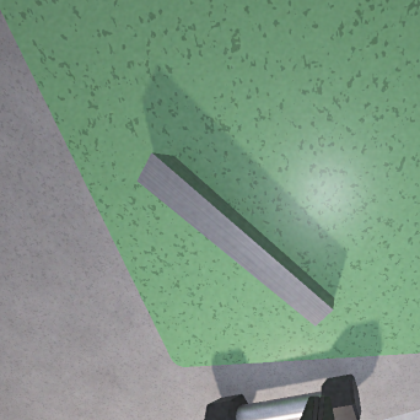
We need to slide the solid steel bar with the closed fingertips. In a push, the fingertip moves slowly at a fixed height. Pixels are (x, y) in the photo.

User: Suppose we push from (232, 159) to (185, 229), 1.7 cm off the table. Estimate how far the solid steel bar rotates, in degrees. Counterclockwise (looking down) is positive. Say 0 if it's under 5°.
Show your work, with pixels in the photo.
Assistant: In the photo, it goes mostly down.
The center of mass is at (250, 248).
The push's line passes left of the center of mass.
Pushing down, left of the center of mass, turns it counterclockwise.
Answer: 25
